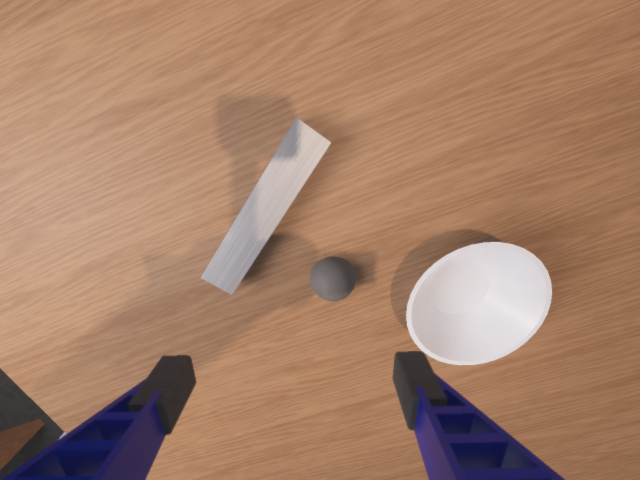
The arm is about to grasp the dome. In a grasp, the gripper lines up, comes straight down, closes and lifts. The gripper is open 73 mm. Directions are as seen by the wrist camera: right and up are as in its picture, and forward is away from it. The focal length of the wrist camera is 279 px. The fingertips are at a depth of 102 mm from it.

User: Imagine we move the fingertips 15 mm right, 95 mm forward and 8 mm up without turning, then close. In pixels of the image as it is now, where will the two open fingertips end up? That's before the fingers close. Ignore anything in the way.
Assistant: (276, 295) and (378, 294)

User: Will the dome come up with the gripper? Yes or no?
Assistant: No
